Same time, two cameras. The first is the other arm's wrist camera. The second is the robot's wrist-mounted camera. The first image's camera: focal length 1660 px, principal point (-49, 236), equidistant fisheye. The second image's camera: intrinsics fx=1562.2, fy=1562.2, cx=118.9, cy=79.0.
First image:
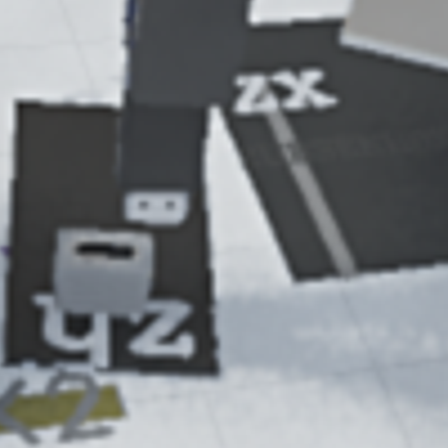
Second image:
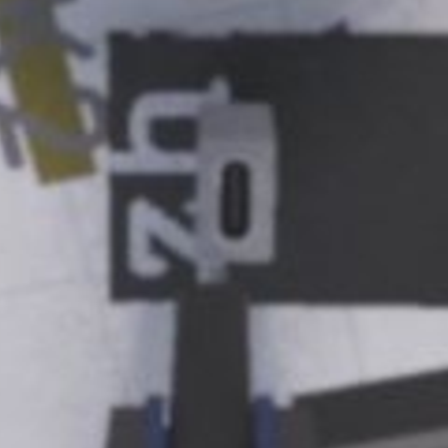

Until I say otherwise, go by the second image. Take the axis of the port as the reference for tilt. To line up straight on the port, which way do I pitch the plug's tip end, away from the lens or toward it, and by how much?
Toward the lens, 2°
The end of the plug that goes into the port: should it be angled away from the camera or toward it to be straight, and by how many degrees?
Toward the camera, 2°
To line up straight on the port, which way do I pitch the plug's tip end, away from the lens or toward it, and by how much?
Toward the lens, 2°
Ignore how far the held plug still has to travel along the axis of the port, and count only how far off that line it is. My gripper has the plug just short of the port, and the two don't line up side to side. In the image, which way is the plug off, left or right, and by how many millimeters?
Left, 3 mm
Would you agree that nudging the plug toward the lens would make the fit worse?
No
